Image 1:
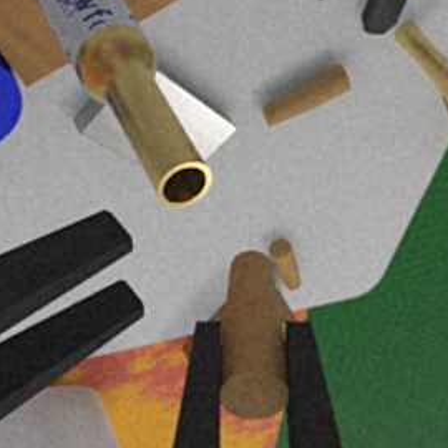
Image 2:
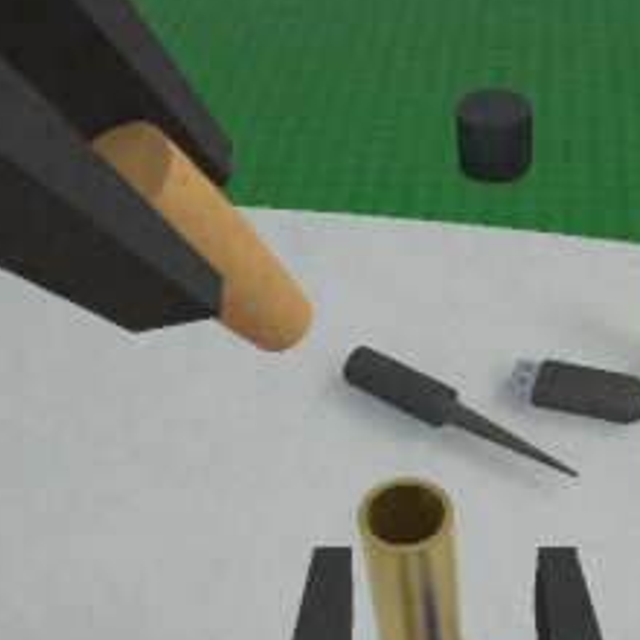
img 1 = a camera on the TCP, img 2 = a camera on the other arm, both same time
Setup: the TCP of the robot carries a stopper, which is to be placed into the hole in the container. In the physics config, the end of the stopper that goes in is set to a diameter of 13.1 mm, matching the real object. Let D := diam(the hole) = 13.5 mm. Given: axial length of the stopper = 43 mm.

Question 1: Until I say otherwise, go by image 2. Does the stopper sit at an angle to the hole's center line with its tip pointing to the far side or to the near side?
Far side
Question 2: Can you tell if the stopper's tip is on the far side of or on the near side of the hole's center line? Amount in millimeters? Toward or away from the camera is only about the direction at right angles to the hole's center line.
2 mm to the far side
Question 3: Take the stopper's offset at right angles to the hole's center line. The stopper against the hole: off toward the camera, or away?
away
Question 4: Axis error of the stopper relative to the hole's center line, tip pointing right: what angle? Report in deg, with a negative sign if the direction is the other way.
18.6
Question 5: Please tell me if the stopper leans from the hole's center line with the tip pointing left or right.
Right
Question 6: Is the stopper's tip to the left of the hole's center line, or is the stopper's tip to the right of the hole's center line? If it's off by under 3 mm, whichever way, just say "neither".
Left
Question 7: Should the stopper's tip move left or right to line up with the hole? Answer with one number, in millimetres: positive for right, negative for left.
14
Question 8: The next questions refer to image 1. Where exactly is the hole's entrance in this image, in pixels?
[184, 185]
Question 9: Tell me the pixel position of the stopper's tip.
[251, 267]
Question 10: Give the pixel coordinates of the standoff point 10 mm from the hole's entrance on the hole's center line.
[198, 209]
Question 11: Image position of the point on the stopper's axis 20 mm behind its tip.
[252, 321]
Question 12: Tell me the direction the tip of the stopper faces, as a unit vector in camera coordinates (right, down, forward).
[0.00, -0.67, 0.74]
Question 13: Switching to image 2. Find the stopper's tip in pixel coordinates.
[279, 319]
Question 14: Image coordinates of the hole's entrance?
[405, 514]
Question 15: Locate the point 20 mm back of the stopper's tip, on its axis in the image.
[213, 260]
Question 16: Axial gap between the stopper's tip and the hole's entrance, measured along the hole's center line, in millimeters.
45 mm
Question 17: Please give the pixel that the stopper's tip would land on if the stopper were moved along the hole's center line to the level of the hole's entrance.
[321, 517]
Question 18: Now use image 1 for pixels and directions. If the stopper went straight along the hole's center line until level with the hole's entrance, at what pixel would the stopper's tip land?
[181, 147]
